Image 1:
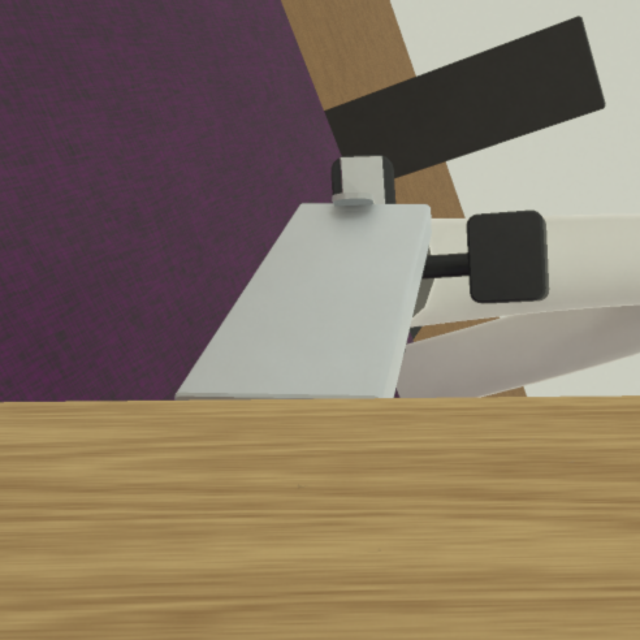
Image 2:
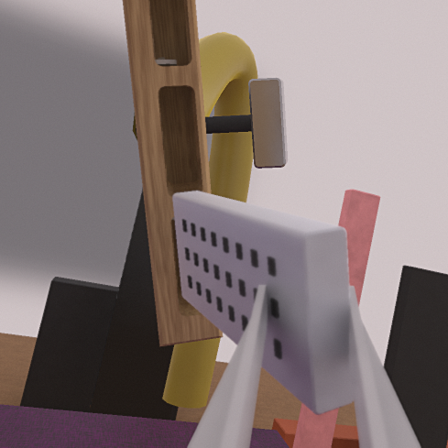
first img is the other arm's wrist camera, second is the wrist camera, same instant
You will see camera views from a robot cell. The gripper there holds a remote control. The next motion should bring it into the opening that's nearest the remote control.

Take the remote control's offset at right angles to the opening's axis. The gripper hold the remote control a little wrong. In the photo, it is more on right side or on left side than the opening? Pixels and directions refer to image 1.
Right side
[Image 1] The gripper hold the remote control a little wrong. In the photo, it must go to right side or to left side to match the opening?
Left side
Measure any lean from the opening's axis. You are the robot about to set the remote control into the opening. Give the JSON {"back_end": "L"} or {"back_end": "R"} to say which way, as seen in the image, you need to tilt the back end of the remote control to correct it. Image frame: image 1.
{"back_end": "L"}
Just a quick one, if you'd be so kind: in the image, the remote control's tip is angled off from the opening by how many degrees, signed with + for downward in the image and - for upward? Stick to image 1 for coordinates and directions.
+15°
